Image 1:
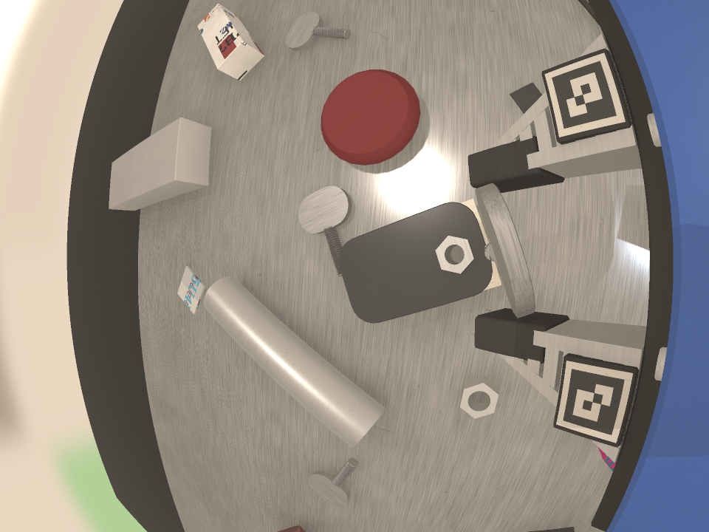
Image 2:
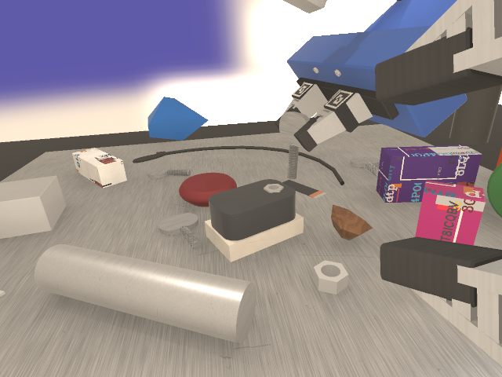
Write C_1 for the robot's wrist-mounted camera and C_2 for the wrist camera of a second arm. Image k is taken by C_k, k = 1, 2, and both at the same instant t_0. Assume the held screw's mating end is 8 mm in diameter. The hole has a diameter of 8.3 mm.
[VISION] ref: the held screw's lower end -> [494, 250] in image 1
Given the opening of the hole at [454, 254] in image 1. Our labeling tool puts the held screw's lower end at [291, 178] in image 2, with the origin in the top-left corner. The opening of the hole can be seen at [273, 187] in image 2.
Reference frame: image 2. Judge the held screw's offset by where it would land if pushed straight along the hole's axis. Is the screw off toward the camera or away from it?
away
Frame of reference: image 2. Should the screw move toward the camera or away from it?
toward
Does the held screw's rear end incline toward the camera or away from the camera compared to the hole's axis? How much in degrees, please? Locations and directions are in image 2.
Away, 1°
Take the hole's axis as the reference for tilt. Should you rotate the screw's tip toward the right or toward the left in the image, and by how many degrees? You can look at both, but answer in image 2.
Toward the right, 3°
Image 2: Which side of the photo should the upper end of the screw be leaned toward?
The left.
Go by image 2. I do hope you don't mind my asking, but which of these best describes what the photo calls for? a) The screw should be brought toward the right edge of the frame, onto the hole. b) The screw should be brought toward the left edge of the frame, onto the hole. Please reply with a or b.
b
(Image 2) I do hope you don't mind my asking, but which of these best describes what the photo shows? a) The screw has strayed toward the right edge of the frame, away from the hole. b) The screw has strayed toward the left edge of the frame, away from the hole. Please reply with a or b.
a
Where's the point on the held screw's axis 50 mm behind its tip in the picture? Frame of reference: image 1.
[510, 250]
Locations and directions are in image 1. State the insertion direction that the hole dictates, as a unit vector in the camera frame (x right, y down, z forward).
[0.42, -0.05, 0.91]
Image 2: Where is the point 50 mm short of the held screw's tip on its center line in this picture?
[295, 116]
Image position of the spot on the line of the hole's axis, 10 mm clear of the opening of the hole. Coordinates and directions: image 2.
[273, 176]
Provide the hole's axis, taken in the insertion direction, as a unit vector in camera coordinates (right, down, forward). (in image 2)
[0.05, 0.91, 0.41]
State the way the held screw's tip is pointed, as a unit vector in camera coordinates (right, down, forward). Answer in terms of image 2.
[-0.01, 0.92, 0.39]
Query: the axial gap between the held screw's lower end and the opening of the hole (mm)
5.2 mm
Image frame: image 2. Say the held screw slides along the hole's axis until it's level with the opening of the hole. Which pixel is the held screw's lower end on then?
[291, 183]
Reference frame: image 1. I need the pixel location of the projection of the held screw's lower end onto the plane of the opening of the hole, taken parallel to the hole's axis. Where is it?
[493, 250]
